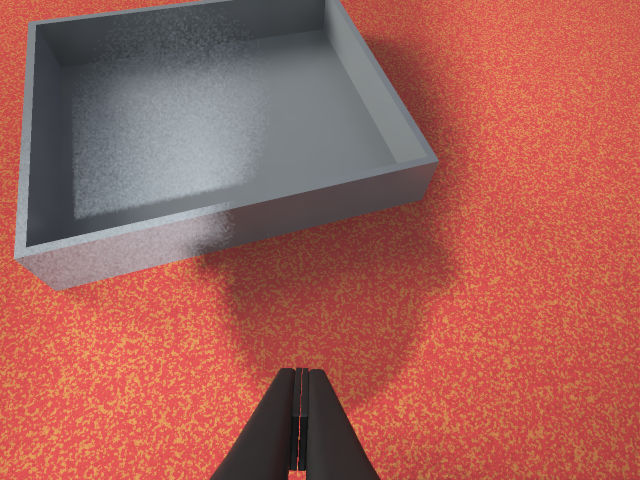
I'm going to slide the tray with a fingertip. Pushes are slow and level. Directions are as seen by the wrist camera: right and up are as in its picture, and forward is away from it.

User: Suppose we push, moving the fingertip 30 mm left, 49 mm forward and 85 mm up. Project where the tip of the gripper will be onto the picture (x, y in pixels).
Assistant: (242, 173)

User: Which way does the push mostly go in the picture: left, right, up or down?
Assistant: up

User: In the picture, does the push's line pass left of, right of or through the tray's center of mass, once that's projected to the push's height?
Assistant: Through it

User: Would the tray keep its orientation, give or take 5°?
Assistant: Yes

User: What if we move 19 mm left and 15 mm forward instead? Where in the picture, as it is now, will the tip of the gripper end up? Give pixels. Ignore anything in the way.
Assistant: (254, 374)

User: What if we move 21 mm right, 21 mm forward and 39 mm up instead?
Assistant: (355, 273)

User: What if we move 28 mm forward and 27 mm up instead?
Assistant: (304, 300)

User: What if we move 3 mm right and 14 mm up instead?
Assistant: (308, 350)
